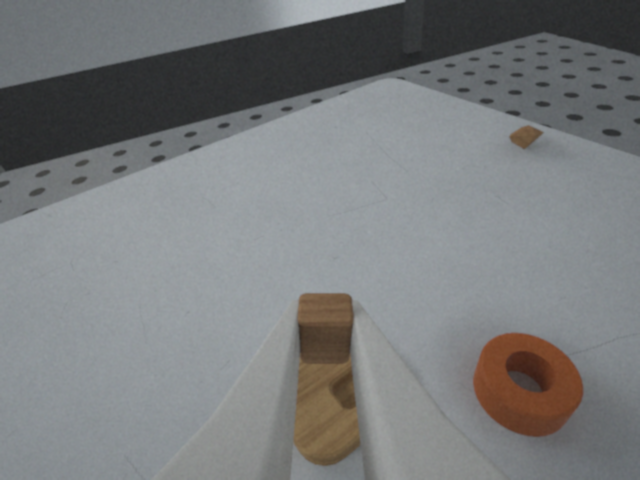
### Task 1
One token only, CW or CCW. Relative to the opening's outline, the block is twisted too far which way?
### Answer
CW

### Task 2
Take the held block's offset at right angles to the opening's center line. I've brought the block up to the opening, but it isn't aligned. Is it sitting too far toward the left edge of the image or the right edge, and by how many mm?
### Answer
The left edge, 8 mm

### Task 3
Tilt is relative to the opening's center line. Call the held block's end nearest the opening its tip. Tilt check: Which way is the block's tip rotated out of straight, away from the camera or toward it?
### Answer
The tip is rotated 4° away from the camera.

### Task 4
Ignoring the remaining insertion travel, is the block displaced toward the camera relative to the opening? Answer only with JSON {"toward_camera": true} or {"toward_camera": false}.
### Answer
{"toward_camera": true}

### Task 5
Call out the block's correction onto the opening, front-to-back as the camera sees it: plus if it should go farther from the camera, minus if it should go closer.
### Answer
+5 mm

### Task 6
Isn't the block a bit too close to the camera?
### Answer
Yes

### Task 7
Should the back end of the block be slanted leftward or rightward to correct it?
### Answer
It should be slanted leftward.

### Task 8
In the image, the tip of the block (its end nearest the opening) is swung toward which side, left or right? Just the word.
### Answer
left
